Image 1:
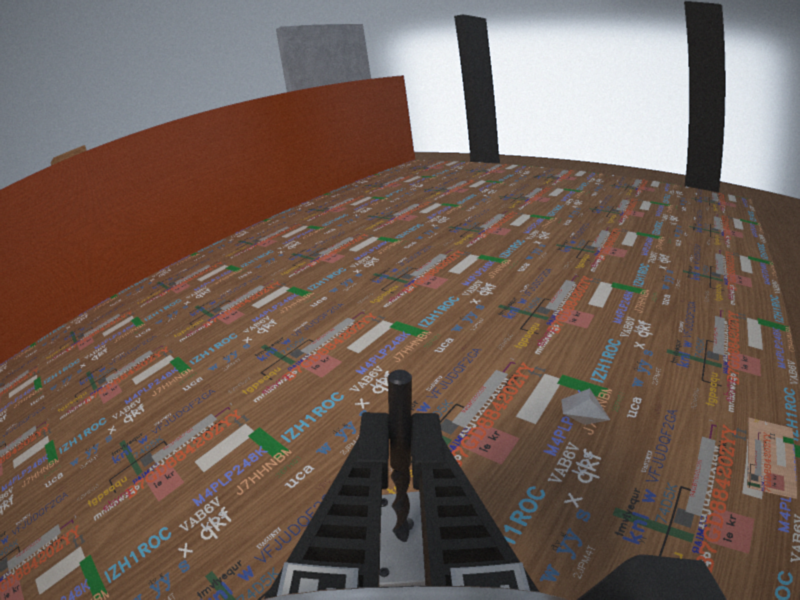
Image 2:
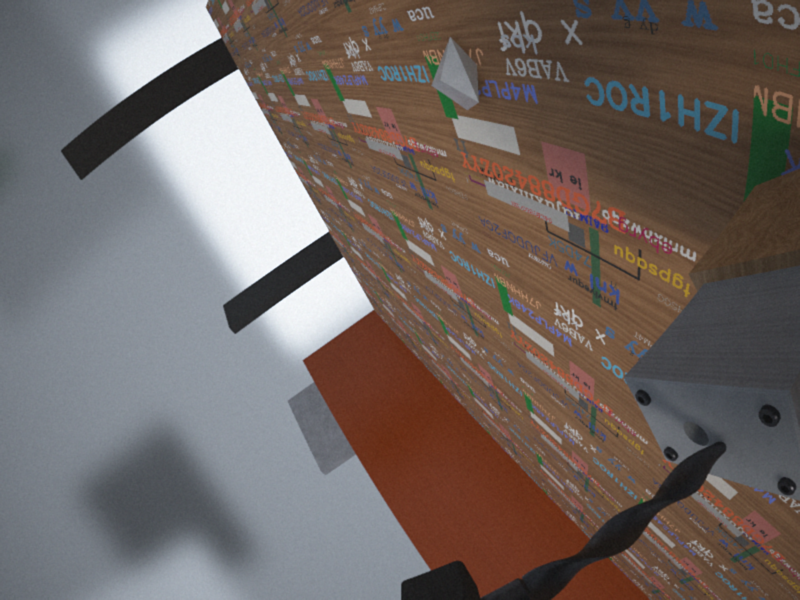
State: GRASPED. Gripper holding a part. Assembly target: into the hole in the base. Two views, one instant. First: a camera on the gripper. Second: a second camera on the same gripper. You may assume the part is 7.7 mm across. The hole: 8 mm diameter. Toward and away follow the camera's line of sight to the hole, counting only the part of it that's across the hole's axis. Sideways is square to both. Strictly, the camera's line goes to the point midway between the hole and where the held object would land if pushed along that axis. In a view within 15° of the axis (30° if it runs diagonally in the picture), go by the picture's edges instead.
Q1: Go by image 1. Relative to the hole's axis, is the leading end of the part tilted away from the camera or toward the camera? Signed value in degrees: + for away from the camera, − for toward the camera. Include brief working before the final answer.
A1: If it were straight, the part would be seen about 28° from end-on
It's seen about 32° from end-on
Its rear end leans 32 - 28 = 4° away from the camera, so its leading end points toward the camera
Answer: -4

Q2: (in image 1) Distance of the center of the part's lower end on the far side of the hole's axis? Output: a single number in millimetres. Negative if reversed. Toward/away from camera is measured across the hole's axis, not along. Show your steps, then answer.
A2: Image 1: leading end at x=400, y=536, hole at x=405, y=524
Image 2: leading end at x=718, y=449, hole at x=695, y=433
Let g be the gap along the axis, d the offset away from image 1's camera, and s the offset to the right in image 1
s ≈ -3.6 mm
In image 1 it looks -5.2 mm out along the axis: 0.5 g + 0.87 d + 0.02 s = -5.2
In image 2 it looks -0.7 mm out along the axis: 0.88 g + 0.4 d - 0.26 s = -0.7
Solving: g = 1.1 mm, d = -6.5 mm
Answer: -6.5

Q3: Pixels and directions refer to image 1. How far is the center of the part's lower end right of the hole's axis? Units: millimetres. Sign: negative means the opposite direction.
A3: -3.6

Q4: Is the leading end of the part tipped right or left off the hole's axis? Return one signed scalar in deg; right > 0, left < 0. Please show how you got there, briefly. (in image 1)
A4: Leading end at x=400, y=536
50 mm back along its center line: x=400, y=466
If it were straight, that would be at x=382, y=475
The difference has a component of 19.7 px right
At about 2.71 px/mm, that's 19.7 / 2.71 = 7.3 mm
Its rear end leans asin(7.3 / 50) = 8° that way, so its leading end points left
Answer: -8
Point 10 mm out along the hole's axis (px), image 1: x=402, y=513
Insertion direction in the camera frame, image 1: [0.13, 0.86, 0.49]
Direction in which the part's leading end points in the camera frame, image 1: [0.00, 0.91, 0.42]
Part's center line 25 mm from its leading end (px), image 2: x=637, y=520
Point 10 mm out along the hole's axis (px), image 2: x=670, y=464
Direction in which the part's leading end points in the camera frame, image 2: [0.88, -0.47, 0.09]
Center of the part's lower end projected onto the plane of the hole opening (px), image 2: x=720, y=445
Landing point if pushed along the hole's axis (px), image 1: x=401, y=537
